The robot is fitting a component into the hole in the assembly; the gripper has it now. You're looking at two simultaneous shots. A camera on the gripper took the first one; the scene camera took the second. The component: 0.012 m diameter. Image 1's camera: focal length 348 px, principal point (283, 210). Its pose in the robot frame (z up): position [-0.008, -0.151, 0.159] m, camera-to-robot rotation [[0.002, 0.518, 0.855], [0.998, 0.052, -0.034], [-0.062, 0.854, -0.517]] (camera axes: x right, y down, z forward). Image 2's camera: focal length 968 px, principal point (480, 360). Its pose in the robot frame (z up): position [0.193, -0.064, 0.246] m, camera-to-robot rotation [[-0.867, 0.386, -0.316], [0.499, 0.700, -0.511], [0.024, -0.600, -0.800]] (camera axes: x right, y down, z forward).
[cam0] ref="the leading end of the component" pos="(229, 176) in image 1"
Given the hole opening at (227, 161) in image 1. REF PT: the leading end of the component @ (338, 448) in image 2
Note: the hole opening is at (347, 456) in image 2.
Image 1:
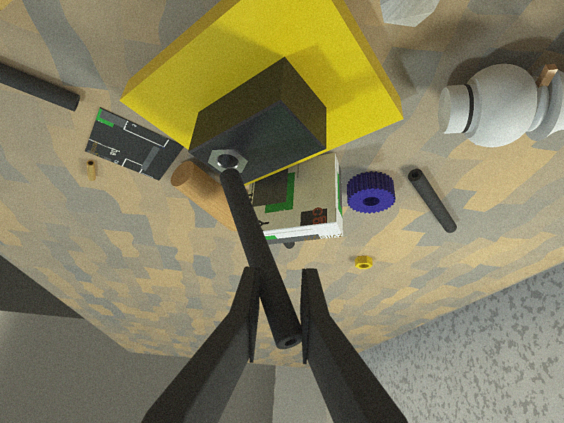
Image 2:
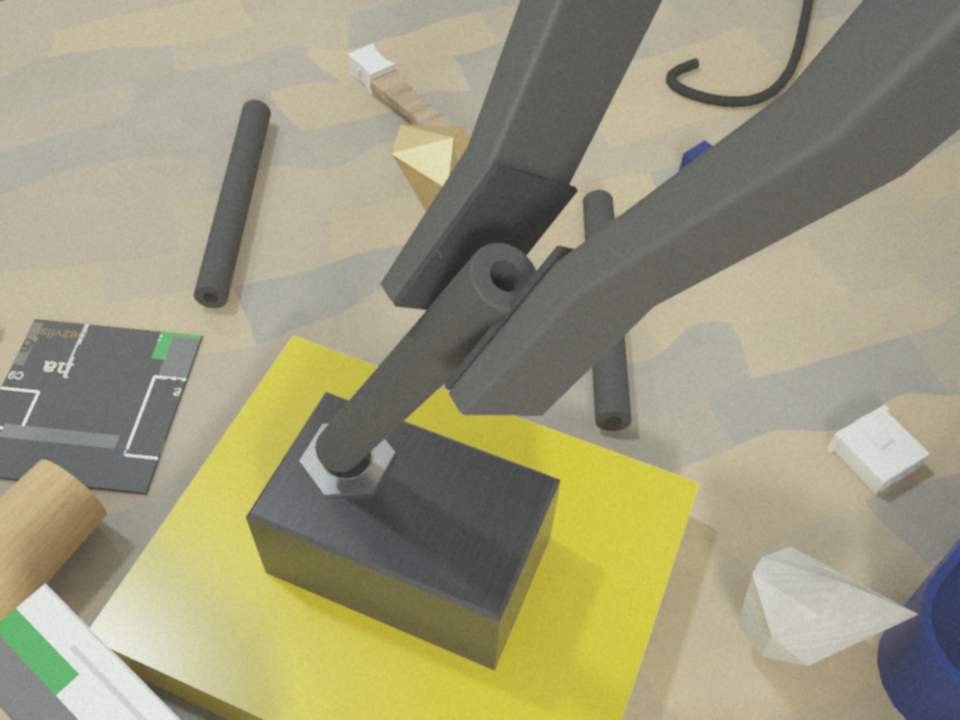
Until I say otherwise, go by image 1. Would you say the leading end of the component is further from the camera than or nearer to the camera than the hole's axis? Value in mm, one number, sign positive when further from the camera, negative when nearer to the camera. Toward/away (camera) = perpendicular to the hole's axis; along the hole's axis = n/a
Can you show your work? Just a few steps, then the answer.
Image 1: leading end at (229, 176), hole at (227, 161)
Image 2: leading end at (338, 448), hole at (347, 456)
Let g be the gap along the axis, d the offset away from image 1's camera, and s the offset to the right in image 1
s ≈ 2.7 mm
In image 1 it looks 8.1 mm out along the axis: 0.79 g + 0.61 d = 8.1
In image 2 it looks -1.8 mm across the axis (right is positive): -1.0 d + 0.06 s = -1.8
Solving: g = 8.7 mm, d = 2.0 mm
Final answer: 2.0
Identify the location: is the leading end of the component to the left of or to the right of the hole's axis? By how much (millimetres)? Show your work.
Leading end at (229, 176), hole at (227, 161)
Gap along the axis ≈ 8.7 mm
Pushed straight in, it lands at (231, 164)
Its miss has a component of 4.6 px to the right
Scale that way ≈ 1.7 px/mm
Offset = 4.6 / 1.7 = 2.7 mm
Final answer: Right, 2.7 mm
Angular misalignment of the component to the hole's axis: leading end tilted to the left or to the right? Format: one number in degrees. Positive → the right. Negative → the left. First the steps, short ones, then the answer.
Leading end at (229, 176)
50 mm back along its center line: (253, 239)
If it were straight, that would be at (215, 254)
The difference has a component of 33.2 px to the right
At about 2.0 px/mm, that's 33.2 / 2.0 = 16.6 mm
Its rear end leans asin(16.6 / 50) = 19° that way, so its leading end points to the left
Final answer: -19
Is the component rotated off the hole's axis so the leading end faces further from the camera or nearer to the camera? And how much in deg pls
Further, 17°
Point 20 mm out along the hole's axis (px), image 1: (222, 189)
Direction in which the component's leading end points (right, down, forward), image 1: [-0.33, -0.69, 0.64]
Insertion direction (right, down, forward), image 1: [0.06, -0.85, 0.52]
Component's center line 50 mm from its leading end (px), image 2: (400, 385)
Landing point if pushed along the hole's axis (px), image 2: (341, 466)
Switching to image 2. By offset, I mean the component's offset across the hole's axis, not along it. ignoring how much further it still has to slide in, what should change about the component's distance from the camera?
make it farther
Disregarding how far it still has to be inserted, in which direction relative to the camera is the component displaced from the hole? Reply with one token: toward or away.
toward
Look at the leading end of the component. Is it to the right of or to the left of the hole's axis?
Left
